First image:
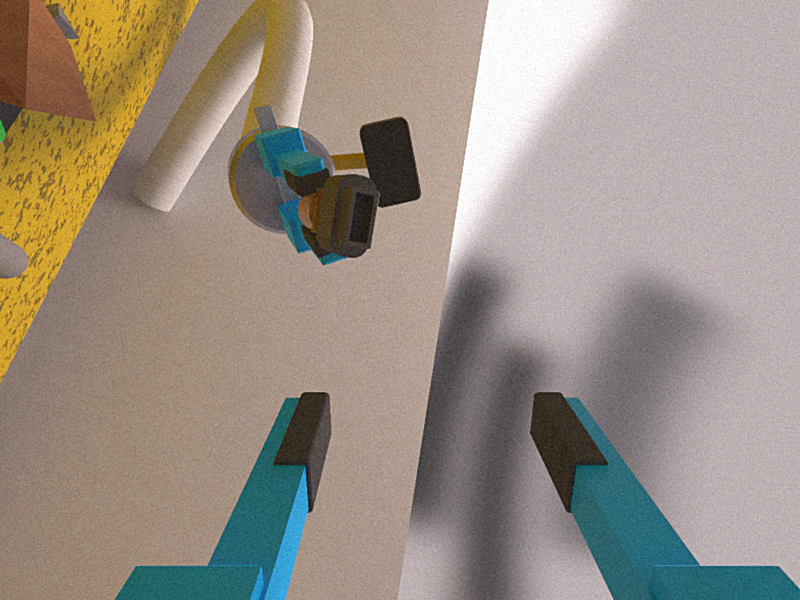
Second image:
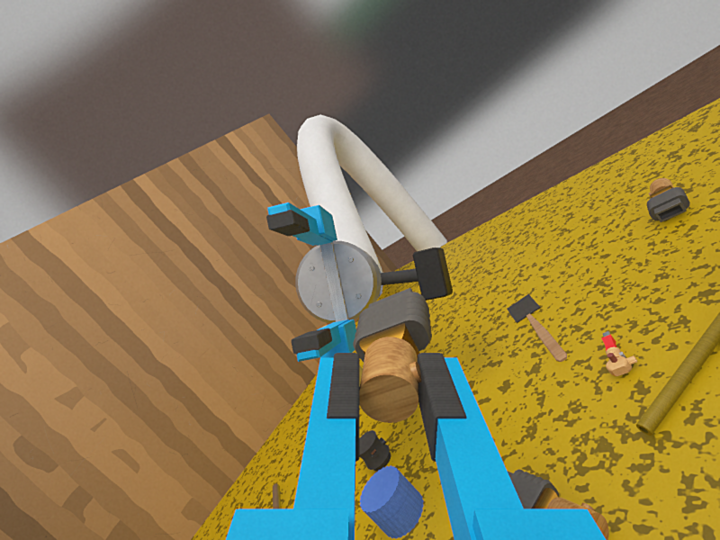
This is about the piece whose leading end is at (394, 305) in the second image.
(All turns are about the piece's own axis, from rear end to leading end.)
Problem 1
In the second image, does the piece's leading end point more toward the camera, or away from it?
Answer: Away
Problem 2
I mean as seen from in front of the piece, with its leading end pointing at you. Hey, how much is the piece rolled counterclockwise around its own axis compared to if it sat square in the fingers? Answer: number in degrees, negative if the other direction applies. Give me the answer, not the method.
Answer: -26.8
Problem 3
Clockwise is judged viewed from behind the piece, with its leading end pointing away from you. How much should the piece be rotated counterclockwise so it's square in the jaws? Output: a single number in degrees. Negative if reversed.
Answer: -26.8
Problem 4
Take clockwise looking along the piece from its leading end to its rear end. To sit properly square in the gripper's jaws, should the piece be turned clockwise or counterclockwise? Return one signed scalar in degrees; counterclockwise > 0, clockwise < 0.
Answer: 26.8
